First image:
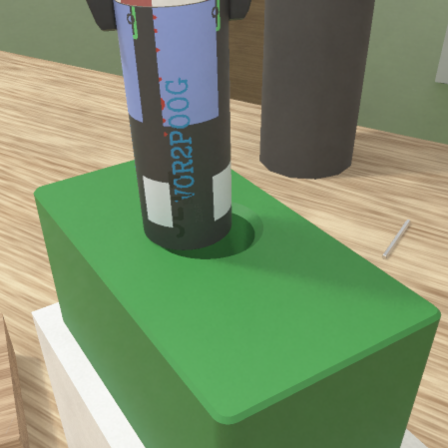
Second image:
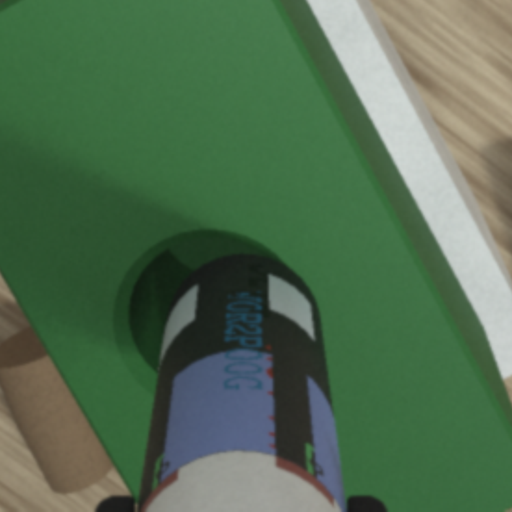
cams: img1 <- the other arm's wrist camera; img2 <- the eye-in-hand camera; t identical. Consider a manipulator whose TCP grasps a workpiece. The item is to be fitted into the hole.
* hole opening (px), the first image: [207, 226]
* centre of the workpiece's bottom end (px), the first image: [187, 225]
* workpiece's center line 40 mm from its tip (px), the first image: [174, 50]
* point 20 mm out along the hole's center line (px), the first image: [205, 147]
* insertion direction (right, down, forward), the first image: [0.04, 0.78, 0.63]
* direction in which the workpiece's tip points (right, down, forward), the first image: [0.06, 0.76, 0.65]
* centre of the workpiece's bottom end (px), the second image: [243, 326]
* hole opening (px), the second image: [210, 322]
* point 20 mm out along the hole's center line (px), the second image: [200, 396]
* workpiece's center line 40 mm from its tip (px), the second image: [241, 492]
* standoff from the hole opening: 0.5 mm
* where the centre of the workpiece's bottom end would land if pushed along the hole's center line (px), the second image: [244, 325]
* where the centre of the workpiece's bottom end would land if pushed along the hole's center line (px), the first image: [187, 227]
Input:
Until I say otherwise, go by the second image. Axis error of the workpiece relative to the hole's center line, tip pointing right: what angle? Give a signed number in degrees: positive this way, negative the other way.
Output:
-1
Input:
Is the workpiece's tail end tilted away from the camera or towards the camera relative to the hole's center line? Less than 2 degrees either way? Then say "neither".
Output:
neither
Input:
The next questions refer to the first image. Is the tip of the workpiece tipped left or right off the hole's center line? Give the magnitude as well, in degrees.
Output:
right, 1 degree
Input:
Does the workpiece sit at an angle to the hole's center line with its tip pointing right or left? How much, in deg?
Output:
right, 1 degree
